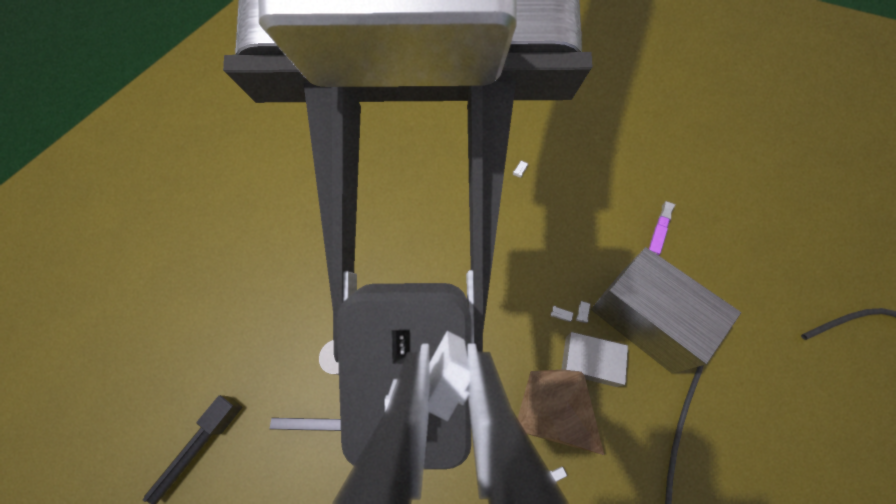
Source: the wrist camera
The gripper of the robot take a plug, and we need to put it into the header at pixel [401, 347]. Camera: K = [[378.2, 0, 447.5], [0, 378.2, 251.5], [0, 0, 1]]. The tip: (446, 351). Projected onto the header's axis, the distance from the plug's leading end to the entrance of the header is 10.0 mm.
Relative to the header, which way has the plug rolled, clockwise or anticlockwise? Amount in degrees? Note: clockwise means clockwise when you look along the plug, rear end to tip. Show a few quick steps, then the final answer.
Across its tip, its midline runs from (438, 346) to (454, 355)
Matched to the header, that would run from (437, 351) to (456, 350)
So it's rolled about 29° clockwise
=> Clockwise, 29°
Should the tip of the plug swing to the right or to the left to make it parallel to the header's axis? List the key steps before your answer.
Tip at (446, 351)
20 mm back along its center line: (449, 390)
If it were straight, that would be at (446, 389)
The difference has a component of 3.0 px to the right
At about 5.34 px/mm, that's 3.0 / 5.34 = 0.6 mm
Its rear end leans asin(0.6 / 20) = 2° that way, so its tip points to the left
=> Right
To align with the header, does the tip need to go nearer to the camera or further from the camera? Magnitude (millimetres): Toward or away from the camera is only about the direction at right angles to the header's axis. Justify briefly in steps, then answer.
Tip at (446, 351), header at (401, 347)
Gap along the axis ≈ 10.0 mm
Pushed straight in, it lands at (446, 337)
Its miss has a component of 17.2 px nearer to the camera
Scale that way ≈ 3.66 px/mm
Offset = 17.2 / 3.66 = 4.7 mm
=> Further, 4.7 mm
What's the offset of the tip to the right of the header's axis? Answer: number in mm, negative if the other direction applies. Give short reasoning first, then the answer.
Tip at (446, 351), header at (401, 347)
Gap along the axis ≈ 10.0 mm
Pushed straight in, it lands at (446, 337)
Its miss has a component of 43.0 px to the right
Scale that way ≈ 3.76 px/mm
Offset = 43.0 / 3.76 = 11.4 mm
=> 11.4
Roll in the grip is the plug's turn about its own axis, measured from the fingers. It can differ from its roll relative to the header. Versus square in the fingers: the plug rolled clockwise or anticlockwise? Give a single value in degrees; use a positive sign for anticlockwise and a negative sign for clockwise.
-29
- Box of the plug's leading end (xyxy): [429, 330, 463, 371]
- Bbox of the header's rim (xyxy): [391, 329, 410, 364]
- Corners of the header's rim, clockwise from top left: (391, 329), (410, 329), (410, 364), (392, 364)
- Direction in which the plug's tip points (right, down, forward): [-0.03, -0.11, 0.99]
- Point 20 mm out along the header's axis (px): (389, 379)
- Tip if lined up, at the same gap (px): (396, 361)
